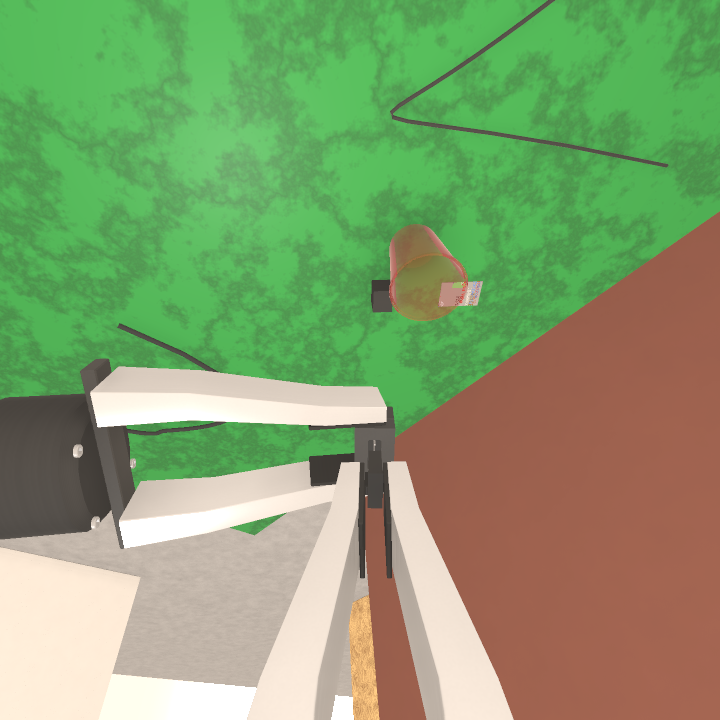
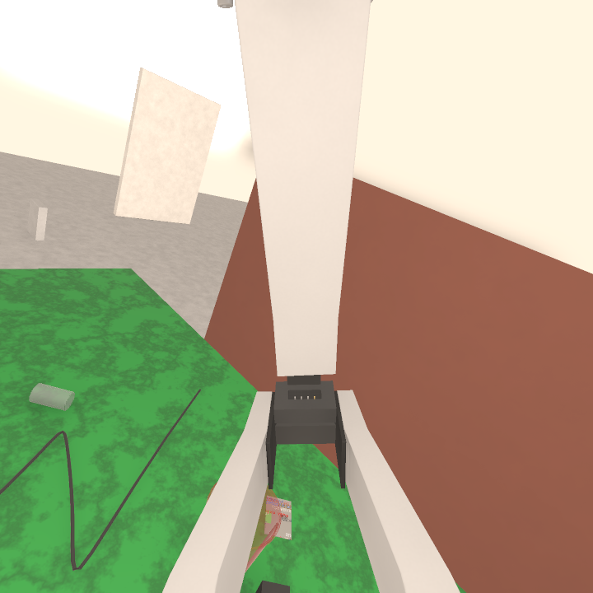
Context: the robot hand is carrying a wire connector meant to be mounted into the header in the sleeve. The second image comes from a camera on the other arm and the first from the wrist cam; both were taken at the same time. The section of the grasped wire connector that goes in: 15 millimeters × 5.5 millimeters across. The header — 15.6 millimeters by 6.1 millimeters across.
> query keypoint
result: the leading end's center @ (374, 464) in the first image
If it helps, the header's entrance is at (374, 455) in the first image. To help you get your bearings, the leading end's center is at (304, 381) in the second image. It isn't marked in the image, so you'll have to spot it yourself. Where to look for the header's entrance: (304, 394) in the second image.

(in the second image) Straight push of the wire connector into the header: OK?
Yes. It's lined up and straight, so push it straight in.
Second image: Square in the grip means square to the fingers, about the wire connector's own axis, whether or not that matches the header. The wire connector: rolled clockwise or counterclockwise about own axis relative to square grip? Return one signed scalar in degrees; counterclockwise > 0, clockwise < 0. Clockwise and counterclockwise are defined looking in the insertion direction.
-2
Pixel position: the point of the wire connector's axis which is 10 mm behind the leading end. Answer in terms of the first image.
(375, 478)
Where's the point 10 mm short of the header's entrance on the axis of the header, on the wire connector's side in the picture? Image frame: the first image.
(374, 467)
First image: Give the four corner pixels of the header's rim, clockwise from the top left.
(368, 440), (381, 440), (380, 469), (367, 469)
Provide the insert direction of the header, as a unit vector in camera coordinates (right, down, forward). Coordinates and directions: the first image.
[0.02, -0.33, 0.94]
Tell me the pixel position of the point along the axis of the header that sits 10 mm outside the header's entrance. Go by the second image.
(304, 377)
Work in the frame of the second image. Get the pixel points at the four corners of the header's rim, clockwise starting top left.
(288, 390), (321, 389), (321, 398), (287, 399)
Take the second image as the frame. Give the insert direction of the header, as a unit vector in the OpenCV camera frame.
[0.03, 0.89, 0.46]
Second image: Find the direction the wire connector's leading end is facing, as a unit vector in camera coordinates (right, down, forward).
[0.03, 0.89, 0.46]
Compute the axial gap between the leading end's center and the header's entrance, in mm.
8.1
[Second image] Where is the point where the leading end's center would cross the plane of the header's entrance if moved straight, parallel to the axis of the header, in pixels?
(304, 394)
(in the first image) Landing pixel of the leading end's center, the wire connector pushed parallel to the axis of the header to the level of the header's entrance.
(374, 454)
